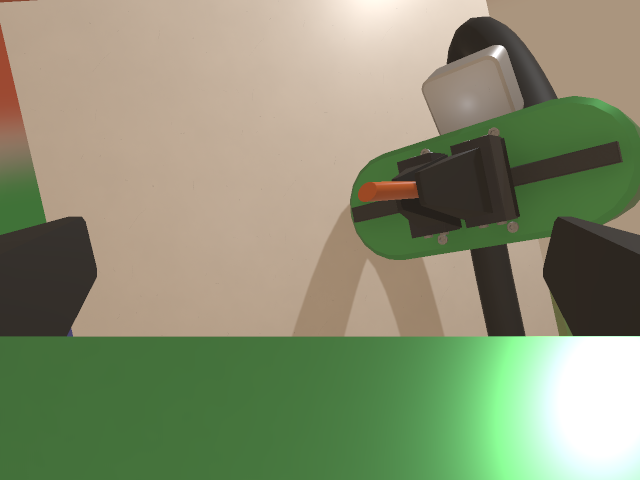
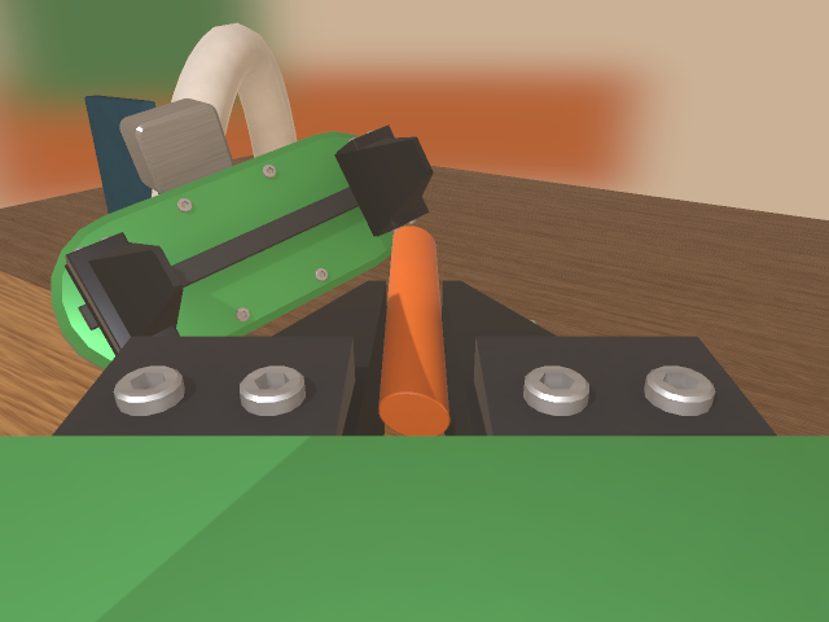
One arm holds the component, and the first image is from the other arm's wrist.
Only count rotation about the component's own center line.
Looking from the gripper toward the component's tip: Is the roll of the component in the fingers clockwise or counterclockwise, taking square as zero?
Clockwise
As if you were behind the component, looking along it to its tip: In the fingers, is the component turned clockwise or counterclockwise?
Clockwise
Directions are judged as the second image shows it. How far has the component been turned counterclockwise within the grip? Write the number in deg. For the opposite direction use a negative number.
-22.2
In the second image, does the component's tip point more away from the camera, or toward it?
Away
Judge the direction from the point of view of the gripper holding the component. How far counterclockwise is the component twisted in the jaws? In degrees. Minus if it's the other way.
-22.2
